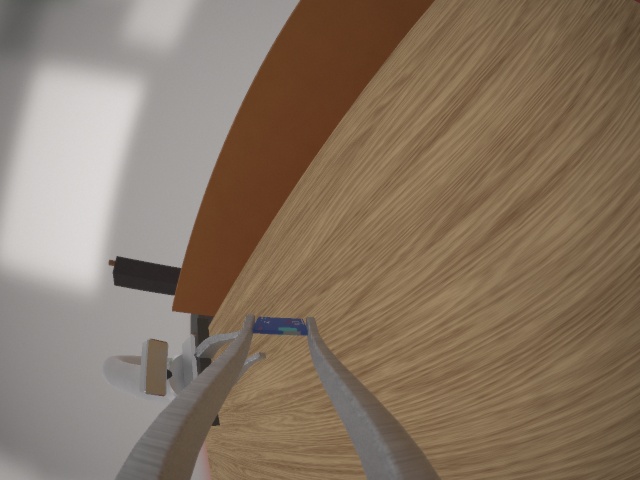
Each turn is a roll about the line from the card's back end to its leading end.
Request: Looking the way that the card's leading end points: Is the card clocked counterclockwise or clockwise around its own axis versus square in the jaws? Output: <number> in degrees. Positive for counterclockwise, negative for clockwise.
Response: 0
